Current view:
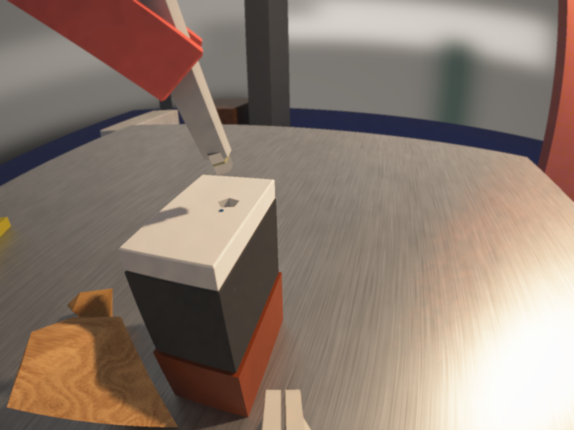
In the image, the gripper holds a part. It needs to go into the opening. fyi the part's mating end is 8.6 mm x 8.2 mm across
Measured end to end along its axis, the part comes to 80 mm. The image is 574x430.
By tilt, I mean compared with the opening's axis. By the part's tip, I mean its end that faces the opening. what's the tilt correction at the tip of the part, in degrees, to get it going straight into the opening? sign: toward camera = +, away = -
+16°
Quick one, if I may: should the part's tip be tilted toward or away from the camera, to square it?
Toward
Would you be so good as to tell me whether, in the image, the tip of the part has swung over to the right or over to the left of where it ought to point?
It has swung 16° over to the right.
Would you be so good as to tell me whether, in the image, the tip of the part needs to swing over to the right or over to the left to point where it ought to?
It needs to swing 16° over to the left.
